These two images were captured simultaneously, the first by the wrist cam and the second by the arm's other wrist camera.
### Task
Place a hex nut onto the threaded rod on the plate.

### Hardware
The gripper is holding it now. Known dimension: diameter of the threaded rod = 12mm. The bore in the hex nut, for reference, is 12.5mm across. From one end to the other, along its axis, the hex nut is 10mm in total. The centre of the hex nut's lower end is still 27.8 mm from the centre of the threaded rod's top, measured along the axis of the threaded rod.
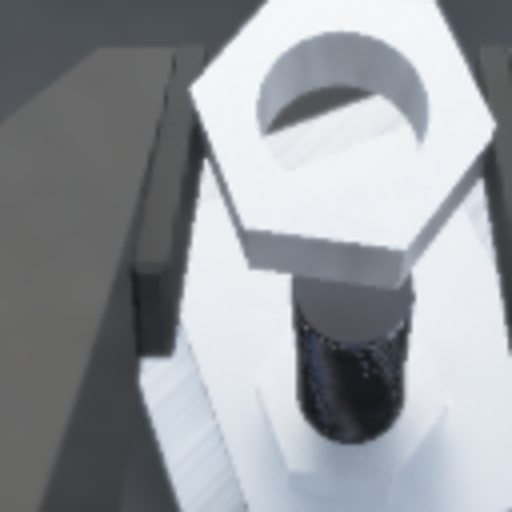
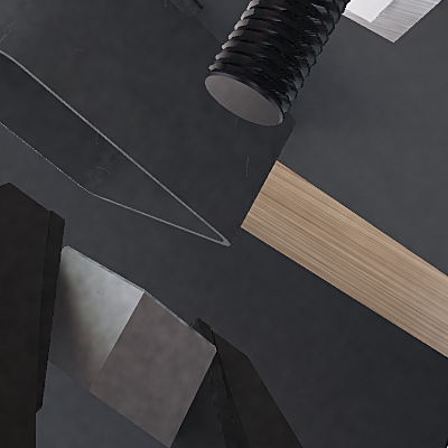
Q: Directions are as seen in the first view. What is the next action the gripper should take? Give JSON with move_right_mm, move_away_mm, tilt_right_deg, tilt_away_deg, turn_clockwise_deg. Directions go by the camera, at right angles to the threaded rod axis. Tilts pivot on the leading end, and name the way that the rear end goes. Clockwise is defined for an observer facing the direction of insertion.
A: {"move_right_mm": 1.2, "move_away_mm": 0.0, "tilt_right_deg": -1, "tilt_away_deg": 5, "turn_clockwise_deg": 0}
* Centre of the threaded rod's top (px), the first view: x=352, y=286
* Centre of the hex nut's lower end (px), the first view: x=340, y=159
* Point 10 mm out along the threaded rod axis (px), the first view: x=353, y=246
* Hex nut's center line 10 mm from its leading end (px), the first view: x=343, y=109
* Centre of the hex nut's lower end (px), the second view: x=135, y=298
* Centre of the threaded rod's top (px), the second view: x=241, y=101
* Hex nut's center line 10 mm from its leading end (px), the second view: x=86, y=383
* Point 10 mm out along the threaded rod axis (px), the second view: x=203, y=164
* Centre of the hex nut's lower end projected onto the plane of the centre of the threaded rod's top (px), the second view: x=247, y=106
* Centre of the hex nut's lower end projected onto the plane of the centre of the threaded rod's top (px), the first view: x=340, y=286
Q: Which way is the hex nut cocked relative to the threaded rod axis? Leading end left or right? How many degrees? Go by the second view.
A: 0.7° left
